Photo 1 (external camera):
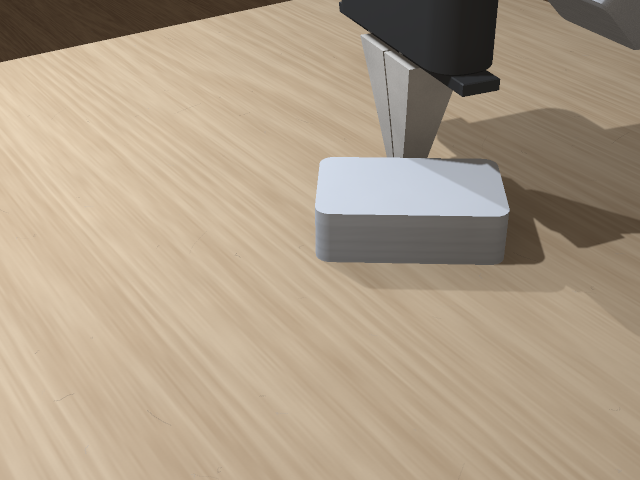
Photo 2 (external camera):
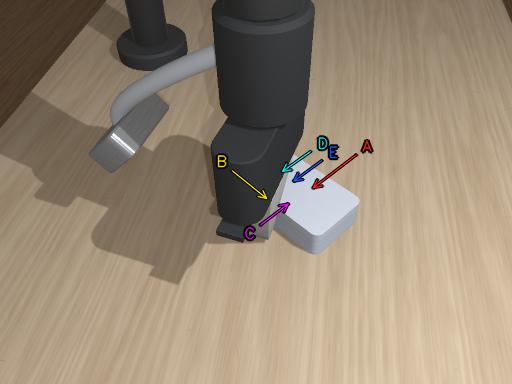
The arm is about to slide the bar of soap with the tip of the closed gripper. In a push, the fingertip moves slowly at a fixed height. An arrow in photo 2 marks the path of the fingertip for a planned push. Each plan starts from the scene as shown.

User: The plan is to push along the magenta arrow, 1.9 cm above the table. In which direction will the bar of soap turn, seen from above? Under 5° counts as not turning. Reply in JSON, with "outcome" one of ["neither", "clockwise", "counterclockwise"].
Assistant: {"outcome": "neither"}

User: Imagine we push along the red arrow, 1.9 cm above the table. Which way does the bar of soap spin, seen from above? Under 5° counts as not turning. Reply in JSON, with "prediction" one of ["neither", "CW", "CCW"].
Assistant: {"prediction": "neither"}
